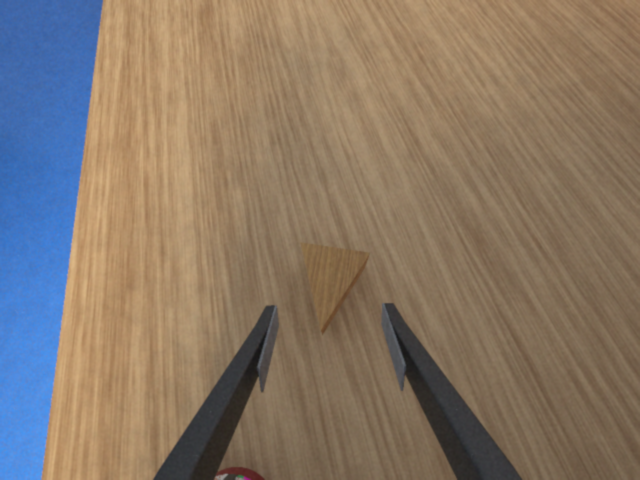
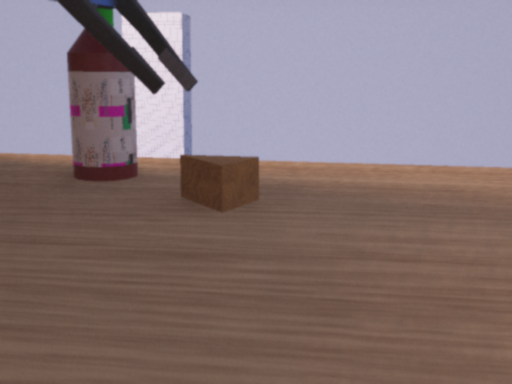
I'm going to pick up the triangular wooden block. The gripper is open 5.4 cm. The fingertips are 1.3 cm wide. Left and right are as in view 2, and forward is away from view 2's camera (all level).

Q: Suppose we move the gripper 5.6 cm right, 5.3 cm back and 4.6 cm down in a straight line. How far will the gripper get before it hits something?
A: All the way
